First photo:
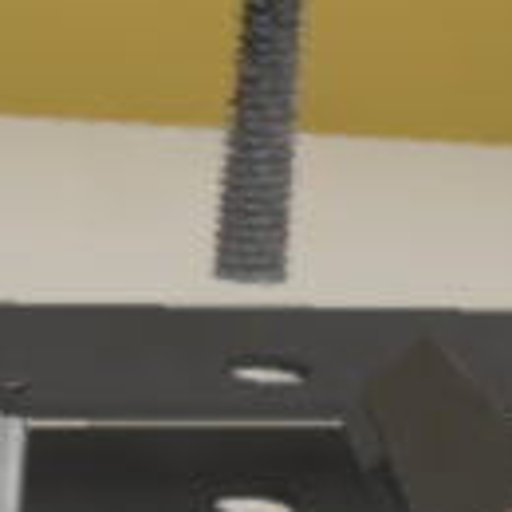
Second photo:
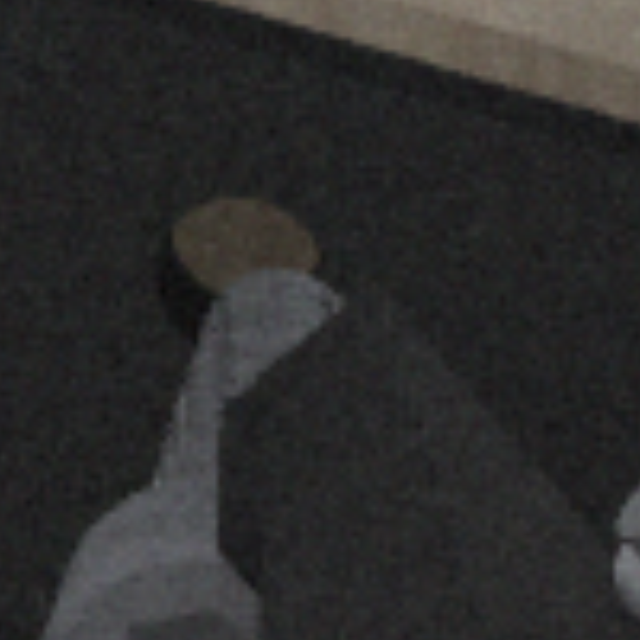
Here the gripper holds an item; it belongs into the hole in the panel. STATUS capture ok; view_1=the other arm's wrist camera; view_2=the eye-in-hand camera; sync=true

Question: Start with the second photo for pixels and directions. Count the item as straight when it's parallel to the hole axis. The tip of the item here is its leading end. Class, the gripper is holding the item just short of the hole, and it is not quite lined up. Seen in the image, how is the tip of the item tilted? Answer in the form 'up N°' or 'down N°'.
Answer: up 5°
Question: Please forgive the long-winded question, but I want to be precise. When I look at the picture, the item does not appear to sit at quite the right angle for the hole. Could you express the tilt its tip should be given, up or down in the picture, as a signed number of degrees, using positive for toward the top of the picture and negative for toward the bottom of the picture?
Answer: -5°
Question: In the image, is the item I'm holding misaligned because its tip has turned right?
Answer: Yes
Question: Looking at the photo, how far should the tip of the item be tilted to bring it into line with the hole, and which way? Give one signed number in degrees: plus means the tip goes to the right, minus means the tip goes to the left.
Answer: -3°
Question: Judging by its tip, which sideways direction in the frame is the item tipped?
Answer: Right
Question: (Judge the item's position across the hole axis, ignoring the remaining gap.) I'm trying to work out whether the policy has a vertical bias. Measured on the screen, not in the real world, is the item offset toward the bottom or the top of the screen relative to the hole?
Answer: Bottom
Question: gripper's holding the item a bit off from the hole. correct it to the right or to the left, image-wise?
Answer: to the left
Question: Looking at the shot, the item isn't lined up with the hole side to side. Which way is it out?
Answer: Right
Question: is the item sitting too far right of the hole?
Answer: yes
